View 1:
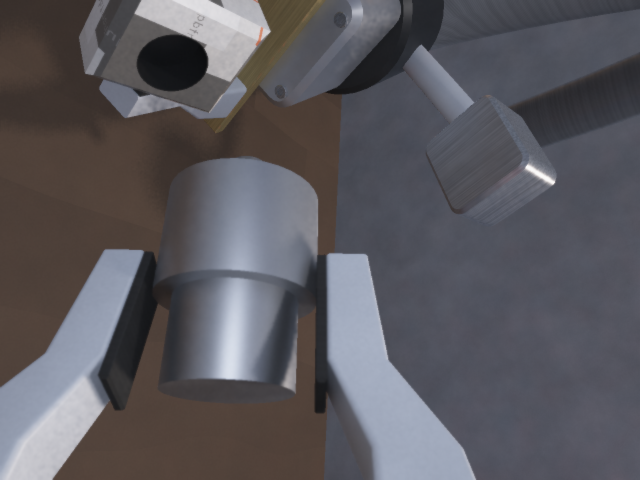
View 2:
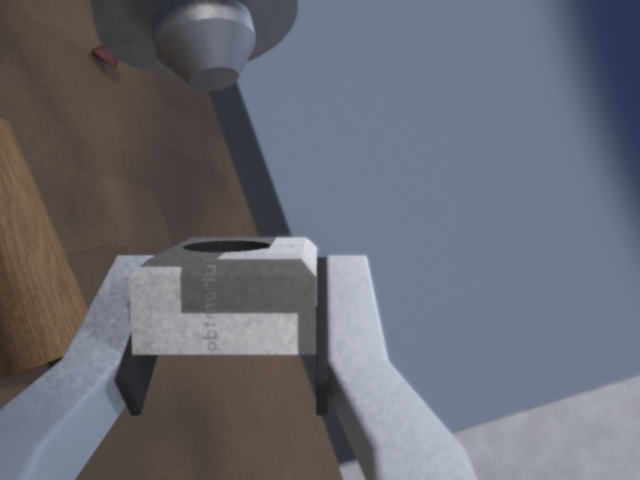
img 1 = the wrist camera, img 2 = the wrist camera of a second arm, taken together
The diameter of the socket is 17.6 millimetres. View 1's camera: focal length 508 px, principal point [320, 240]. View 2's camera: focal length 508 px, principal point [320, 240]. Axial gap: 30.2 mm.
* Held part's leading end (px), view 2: [214, 79]
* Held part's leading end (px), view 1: [248, 166]
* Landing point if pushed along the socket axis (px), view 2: [218, 256]
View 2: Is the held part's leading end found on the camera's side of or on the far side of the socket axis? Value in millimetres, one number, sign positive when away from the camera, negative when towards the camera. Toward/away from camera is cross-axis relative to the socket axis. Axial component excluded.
-12.9
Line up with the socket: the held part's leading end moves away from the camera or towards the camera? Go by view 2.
Away
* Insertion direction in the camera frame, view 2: [0.00, 0.99, 0.13]
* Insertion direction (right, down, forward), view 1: [-0.32, -0.84, 0.44]
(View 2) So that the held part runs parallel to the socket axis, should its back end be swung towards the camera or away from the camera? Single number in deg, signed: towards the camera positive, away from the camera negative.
16
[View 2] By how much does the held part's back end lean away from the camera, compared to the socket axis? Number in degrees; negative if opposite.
16
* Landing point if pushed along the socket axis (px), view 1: [219, 78]
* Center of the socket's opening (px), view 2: [227, 245]
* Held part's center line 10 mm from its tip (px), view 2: [201, 25]
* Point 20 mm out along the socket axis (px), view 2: [224, 145]
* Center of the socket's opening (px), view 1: [173, 64]
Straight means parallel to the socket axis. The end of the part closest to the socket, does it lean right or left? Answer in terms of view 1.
It leans right.
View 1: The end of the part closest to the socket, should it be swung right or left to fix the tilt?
It should be swung left.
